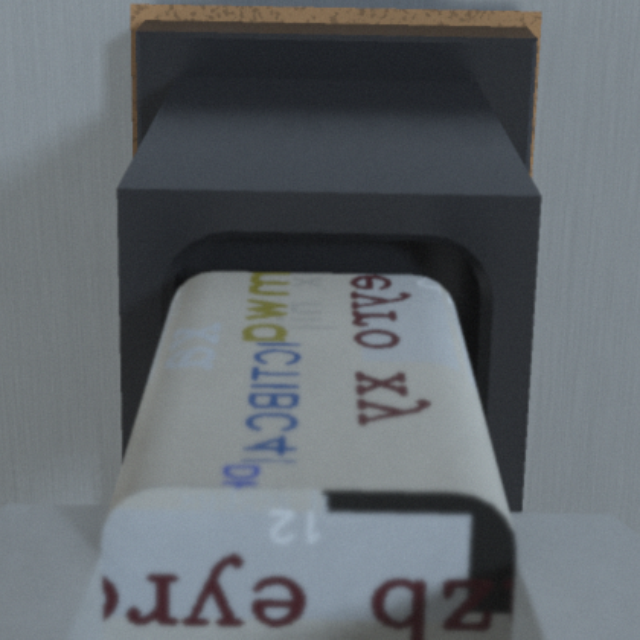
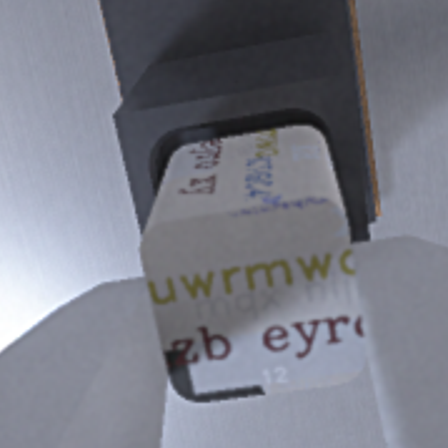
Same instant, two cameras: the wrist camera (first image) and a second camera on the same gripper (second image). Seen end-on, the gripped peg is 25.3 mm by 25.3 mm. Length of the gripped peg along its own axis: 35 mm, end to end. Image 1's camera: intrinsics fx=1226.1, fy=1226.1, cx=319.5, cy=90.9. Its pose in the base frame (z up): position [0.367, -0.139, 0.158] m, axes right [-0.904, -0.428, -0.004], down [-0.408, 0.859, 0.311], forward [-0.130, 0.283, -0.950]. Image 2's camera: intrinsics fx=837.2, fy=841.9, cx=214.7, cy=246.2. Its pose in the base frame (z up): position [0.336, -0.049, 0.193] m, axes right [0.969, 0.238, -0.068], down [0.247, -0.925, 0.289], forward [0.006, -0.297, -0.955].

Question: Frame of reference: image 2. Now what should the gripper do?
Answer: Shift the gripped peg 1 mm to the left. Then guide it straight in.
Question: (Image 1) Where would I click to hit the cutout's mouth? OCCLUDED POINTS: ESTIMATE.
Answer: (325, 387)
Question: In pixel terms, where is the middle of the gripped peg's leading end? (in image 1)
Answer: (311, 405)
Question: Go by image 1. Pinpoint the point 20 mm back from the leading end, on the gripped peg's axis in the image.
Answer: (309, 532)
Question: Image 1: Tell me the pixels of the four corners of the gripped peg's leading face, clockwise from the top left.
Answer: (170, 270), (457, 276), (445, 533), (172, 528)
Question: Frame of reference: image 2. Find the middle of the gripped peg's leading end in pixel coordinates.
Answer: (256, 210)
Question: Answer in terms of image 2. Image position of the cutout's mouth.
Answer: (249, 207)
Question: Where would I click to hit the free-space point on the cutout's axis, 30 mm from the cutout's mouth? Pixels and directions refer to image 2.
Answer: (246, 281)
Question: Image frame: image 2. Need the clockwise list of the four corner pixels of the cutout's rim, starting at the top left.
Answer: (148, 139), (322, 108), (345, 271), (183, 296)
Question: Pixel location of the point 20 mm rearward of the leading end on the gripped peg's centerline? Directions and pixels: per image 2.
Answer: (255, 258)
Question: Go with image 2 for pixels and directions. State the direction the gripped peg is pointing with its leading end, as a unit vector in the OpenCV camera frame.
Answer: [0.05, -0.37, 0.93]
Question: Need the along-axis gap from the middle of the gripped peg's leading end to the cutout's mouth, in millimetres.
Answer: 3
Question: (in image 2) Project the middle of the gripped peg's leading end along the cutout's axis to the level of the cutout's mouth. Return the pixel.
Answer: (256, 204)
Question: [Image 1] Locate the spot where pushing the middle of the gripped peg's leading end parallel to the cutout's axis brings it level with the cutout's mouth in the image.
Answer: (311, 389)
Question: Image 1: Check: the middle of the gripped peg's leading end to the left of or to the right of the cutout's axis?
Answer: left
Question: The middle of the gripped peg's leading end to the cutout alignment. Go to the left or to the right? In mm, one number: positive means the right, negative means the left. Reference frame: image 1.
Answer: +1
